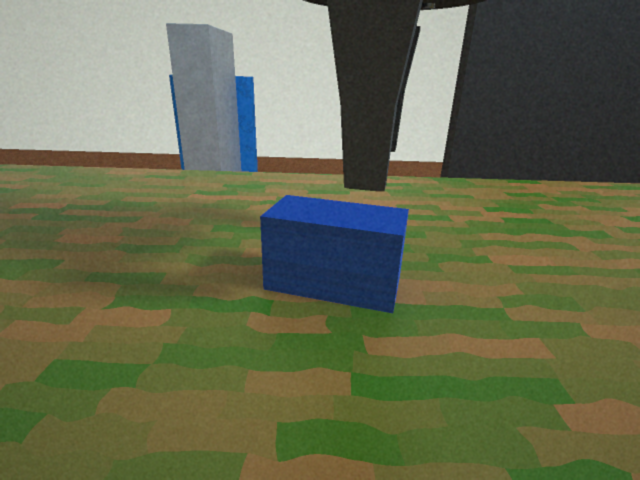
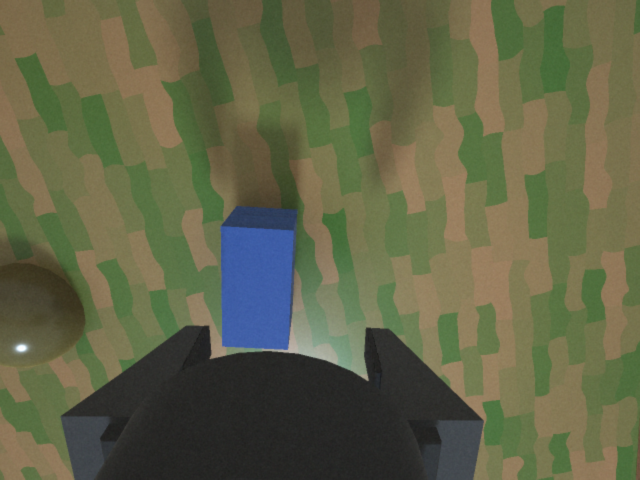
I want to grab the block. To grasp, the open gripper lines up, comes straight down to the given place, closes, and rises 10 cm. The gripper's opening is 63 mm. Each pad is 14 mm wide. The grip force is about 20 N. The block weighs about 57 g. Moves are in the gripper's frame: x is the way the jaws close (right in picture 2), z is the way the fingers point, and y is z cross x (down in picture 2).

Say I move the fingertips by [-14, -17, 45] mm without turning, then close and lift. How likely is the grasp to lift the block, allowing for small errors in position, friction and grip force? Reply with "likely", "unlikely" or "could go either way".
likely

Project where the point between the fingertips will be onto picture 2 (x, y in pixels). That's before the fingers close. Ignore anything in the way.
[266, 261]
